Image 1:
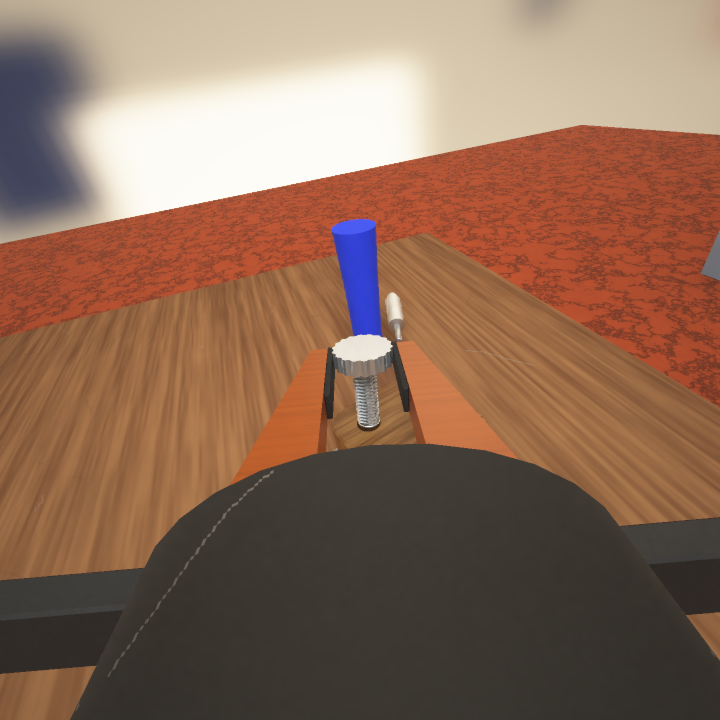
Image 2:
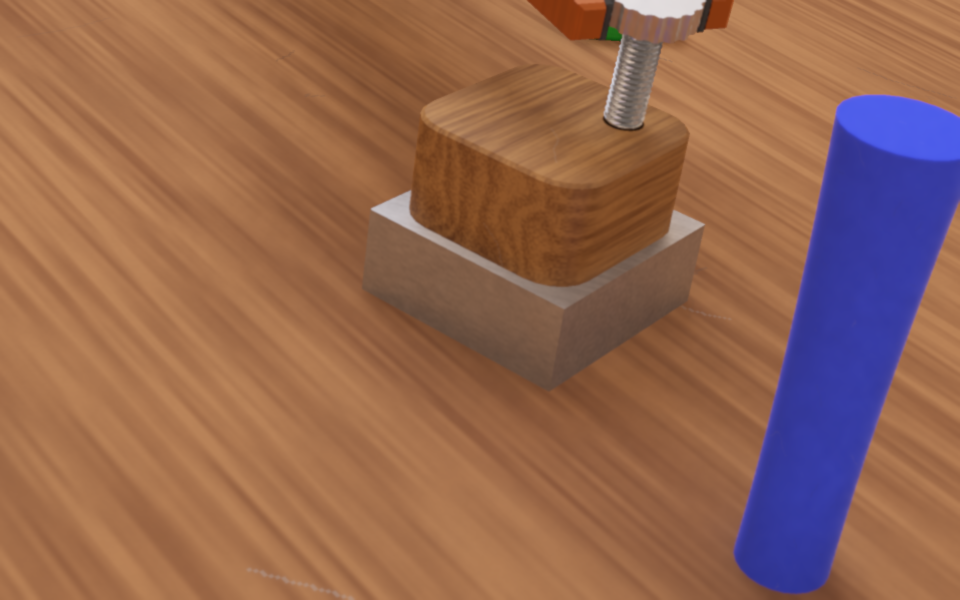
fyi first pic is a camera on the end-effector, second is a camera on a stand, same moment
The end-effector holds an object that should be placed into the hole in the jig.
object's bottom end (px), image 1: (368,421)
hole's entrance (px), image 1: (368,422)
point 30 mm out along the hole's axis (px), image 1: (358,354)
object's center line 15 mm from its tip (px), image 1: (365,384)
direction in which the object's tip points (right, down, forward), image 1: [0.09, 0.88, 0.47]
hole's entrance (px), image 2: (623,121)
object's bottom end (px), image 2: (623,118)
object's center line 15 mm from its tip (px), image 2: (639,54)
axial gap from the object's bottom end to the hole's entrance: 0.07 cm
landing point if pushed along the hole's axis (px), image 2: (623,121)
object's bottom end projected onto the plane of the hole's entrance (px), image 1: (369,422)

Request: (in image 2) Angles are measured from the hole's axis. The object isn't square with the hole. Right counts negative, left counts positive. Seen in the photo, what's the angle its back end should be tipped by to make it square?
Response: 2°

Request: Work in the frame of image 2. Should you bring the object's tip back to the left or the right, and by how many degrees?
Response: The right, 2°

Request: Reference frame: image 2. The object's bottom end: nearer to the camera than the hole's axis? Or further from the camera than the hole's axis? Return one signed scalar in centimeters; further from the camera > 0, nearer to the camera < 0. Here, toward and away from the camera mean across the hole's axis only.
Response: -0.01

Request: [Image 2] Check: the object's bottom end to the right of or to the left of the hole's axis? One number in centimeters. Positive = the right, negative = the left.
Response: -0.01

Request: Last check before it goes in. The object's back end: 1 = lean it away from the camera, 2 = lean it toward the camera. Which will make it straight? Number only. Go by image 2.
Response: 1

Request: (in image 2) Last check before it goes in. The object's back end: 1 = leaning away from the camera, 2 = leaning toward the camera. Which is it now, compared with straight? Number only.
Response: 2

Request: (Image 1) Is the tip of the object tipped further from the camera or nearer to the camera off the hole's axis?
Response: nearer

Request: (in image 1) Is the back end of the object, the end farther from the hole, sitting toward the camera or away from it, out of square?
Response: Away from it
